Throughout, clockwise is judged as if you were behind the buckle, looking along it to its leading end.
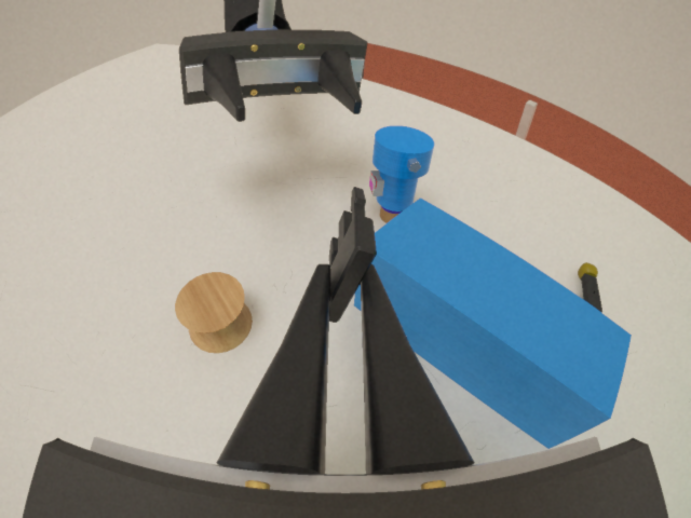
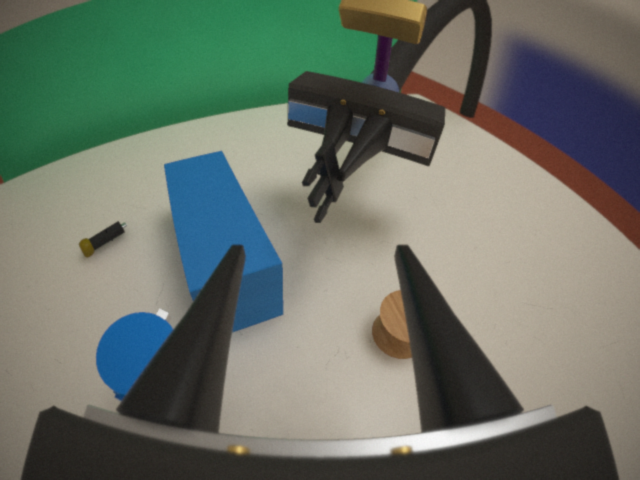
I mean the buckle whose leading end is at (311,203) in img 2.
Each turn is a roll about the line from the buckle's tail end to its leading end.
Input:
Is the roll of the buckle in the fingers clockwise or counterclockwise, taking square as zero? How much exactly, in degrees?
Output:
clockwise, 20°
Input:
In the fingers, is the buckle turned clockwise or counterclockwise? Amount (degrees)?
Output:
clockwise, 20°
